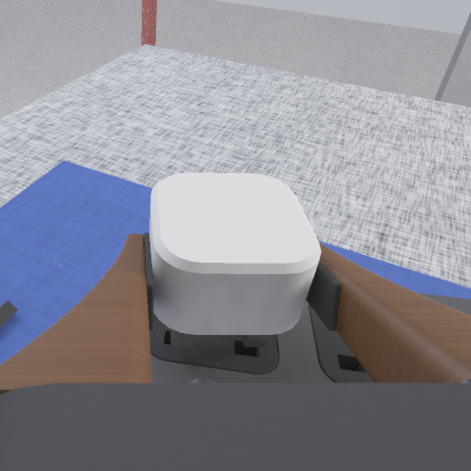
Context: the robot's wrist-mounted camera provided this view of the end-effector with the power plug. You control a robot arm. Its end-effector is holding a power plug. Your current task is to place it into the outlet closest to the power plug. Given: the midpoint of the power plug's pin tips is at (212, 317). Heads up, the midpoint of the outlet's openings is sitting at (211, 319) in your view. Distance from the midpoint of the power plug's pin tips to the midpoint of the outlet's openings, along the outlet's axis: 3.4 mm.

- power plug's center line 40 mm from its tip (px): (228, 220)
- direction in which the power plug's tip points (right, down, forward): [-0.01, 0.81, 0.58]
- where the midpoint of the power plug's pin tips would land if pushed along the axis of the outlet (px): (211, 324)
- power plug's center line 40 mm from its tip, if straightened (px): (228, 220)
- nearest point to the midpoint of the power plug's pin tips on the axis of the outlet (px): (212, 312)
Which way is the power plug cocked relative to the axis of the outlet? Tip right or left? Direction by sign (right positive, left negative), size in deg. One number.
0
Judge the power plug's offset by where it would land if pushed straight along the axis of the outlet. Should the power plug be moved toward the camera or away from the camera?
away from the camera
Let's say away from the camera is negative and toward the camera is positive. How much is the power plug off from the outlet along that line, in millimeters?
+2.1 mm
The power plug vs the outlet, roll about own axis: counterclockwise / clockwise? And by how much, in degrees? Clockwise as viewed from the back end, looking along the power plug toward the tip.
counterclockwise, 9°
